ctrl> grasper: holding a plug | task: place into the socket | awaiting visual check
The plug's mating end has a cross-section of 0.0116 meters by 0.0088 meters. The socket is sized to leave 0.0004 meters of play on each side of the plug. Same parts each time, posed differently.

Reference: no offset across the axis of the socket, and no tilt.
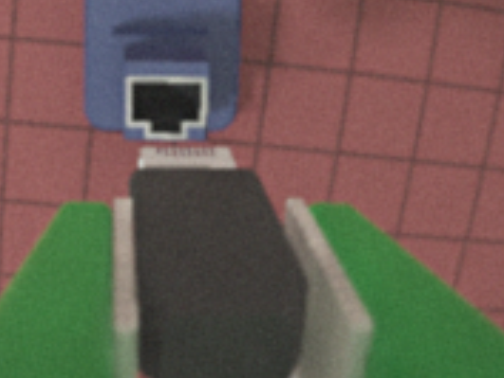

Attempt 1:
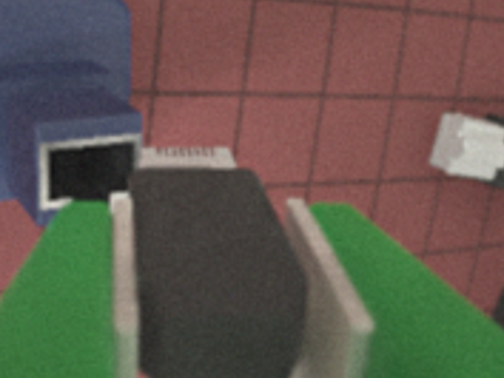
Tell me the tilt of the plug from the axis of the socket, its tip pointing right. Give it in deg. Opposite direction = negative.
21

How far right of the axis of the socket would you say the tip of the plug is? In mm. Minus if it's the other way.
12

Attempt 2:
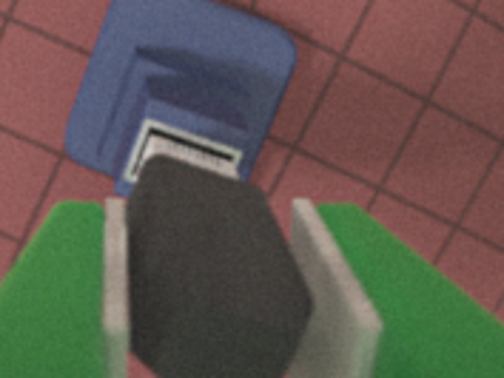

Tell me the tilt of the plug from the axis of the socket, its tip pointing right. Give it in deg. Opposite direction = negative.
0

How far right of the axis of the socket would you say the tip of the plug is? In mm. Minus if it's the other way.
0

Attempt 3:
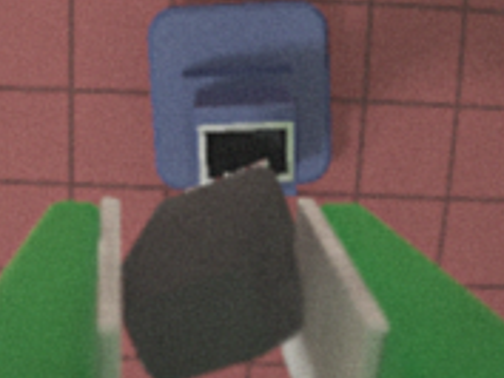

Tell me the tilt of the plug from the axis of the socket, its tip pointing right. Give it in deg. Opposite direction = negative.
6

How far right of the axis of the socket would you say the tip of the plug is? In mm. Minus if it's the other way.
-2

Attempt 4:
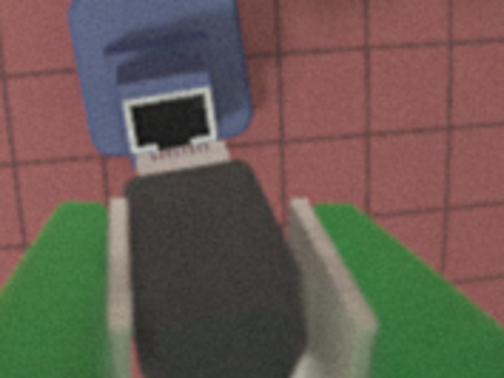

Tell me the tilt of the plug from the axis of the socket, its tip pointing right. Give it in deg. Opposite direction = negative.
0

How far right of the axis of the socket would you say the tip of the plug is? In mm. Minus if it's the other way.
0

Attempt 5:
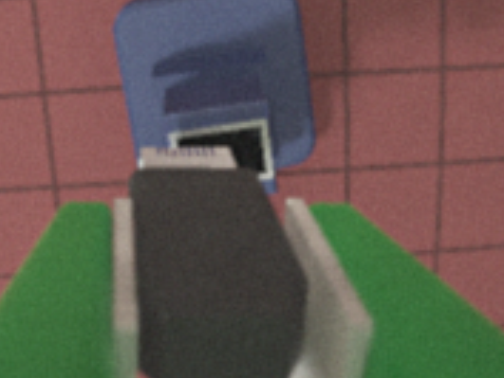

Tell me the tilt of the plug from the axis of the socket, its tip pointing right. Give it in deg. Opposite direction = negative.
-5

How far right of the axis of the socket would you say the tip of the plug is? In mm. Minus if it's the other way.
-5
